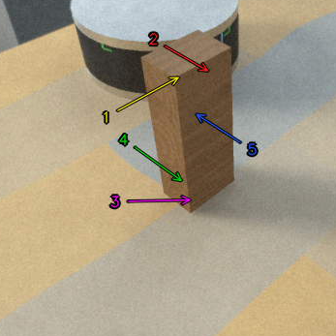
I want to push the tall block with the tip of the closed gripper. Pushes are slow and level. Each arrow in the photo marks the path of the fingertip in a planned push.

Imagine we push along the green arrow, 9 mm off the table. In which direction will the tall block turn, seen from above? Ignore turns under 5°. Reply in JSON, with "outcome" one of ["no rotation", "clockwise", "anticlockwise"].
{"outcome": "anticlockwise"}
